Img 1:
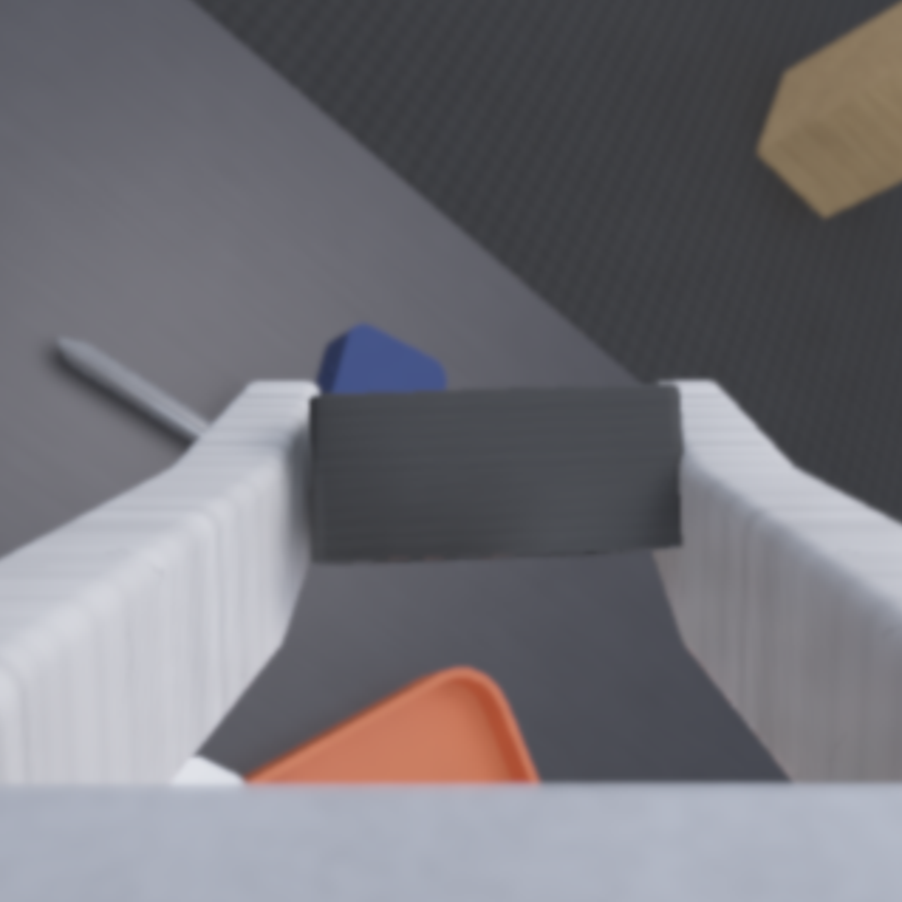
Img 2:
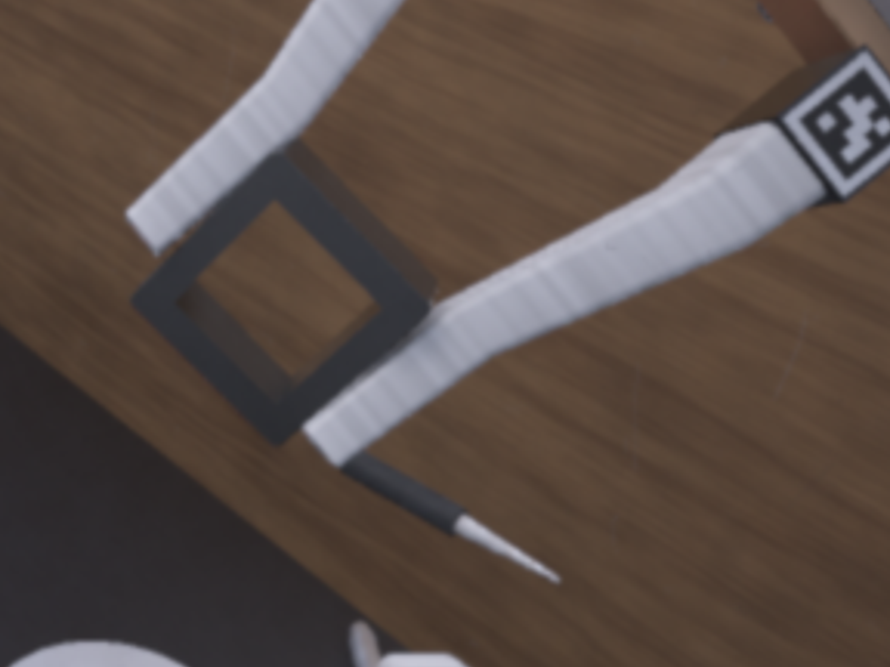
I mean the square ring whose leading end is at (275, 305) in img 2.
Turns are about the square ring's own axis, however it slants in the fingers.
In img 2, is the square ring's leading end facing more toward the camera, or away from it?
toward
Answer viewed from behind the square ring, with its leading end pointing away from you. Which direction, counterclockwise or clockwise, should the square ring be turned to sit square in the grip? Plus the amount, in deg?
5° counterclockwise
